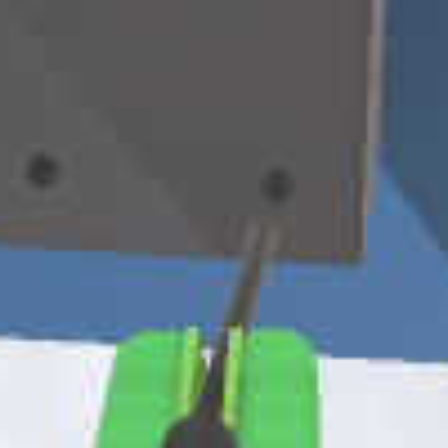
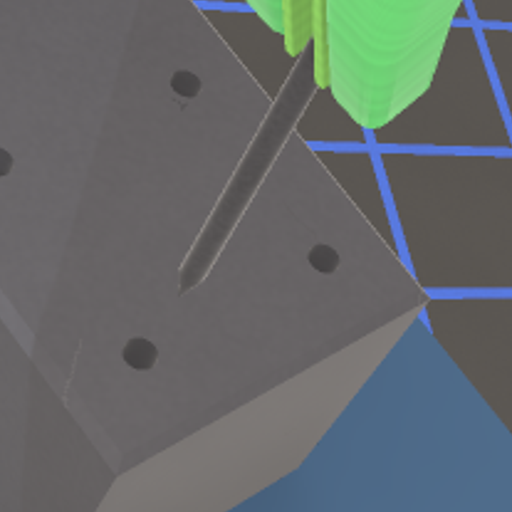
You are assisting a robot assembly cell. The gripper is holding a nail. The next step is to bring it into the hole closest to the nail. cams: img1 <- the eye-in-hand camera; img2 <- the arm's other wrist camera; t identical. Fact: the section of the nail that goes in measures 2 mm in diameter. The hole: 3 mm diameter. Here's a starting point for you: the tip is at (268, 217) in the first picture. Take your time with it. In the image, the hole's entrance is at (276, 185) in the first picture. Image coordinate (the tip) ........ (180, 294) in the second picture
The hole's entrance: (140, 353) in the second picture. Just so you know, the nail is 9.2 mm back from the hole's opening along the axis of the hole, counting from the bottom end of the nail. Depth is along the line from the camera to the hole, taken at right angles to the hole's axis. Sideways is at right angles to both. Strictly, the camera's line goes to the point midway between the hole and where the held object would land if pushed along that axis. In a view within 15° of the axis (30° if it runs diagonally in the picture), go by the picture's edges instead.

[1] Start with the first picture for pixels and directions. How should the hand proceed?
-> It's lined up and straight, so guide it straight in.
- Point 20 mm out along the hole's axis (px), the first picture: (250, 272)
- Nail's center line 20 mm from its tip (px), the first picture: (239, 315)
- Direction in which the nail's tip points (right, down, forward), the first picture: [0.03, -0.42, 0.91]
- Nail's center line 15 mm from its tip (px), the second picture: (244, 182)
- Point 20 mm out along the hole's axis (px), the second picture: (220, 215)
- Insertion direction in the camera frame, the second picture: [-0.40, 0.52, 0.75]
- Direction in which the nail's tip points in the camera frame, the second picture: [-0.40, 0.52, 0.75]
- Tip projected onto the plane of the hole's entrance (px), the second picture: (145, 353)
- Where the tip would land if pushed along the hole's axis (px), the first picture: (278, 181)
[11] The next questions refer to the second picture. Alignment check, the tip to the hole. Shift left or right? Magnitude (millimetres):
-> Left, 0.4 mm
